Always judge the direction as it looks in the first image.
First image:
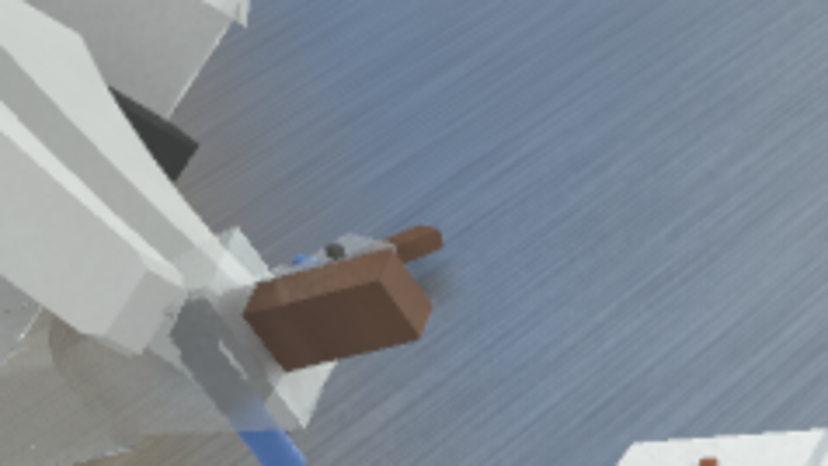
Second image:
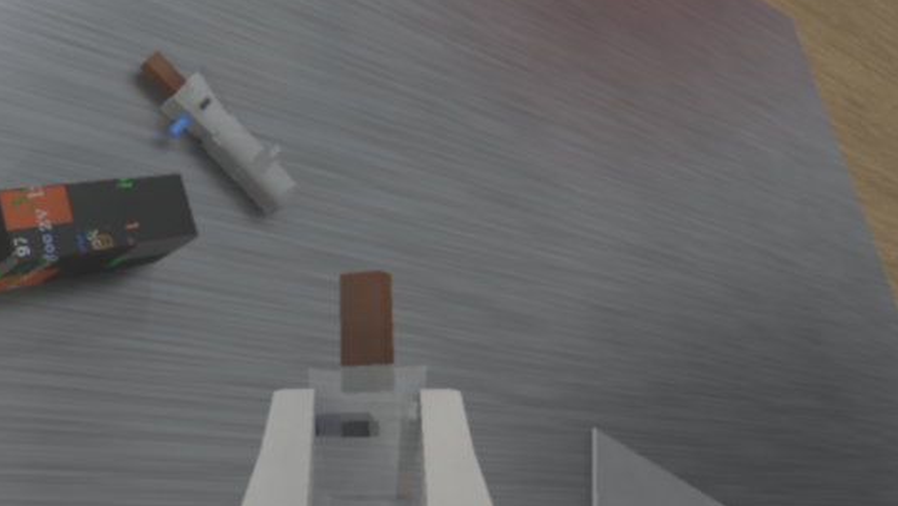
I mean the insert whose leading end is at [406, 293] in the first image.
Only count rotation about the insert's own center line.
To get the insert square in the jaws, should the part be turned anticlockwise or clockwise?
Anticlockwise

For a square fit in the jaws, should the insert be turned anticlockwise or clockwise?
Anticlockwise
